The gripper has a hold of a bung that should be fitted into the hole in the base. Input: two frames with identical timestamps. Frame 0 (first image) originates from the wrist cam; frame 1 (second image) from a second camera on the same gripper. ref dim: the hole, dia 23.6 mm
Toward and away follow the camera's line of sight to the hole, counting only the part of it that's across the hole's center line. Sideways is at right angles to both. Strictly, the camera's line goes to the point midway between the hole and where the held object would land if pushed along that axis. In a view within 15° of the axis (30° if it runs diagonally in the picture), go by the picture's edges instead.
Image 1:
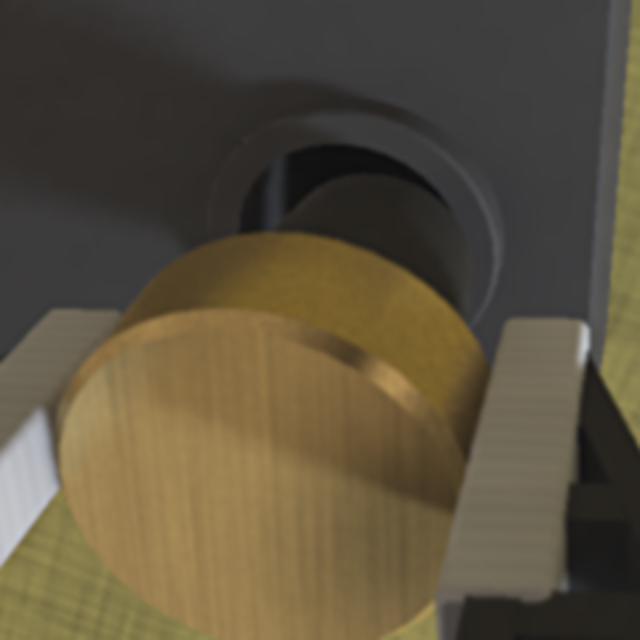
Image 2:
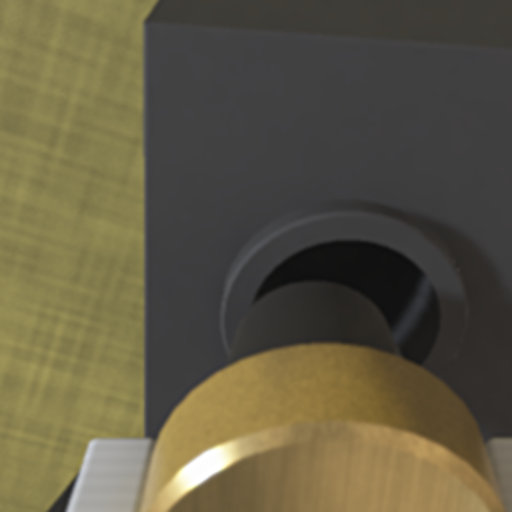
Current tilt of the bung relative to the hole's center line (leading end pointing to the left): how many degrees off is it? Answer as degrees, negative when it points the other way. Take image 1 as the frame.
0.0
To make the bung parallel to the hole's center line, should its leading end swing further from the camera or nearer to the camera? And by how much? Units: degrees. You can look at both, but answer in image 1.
0.0 deg
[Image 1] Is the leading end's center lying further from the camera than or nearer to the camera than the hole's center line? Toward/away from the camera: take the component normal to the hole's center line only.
Nearer
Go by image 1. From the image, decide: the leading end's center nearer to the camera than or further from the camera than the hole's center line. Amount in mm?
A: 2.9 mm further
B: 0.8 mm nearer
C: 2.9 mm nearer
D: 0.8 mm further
C
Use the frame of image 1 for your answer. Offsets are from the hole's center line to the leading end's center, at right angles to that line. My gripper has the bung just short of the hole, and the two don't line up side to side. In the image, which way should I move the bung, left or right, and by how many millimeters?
Left, 3.1 mm
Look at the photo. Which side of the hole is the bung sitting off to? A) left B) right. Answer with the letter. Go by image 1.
B
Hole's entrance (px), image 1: (350, 246)
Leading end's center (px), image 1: (379, 257)
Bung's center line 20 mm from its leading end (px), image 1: (310, 395)
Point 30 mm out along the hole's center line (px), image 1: (231, 463)
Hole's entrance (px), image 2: (345, 323)
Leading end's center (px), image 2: (312, 348)
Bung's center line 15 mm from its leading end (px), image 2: (317, 439)
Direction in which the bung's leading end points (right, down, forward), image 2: [-0.04, -0.39, 0.92]
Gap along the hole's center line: 3.3 mm
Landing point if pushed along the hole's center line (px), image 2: (312, 331)
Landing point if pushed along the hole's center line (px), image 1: (388, 238)
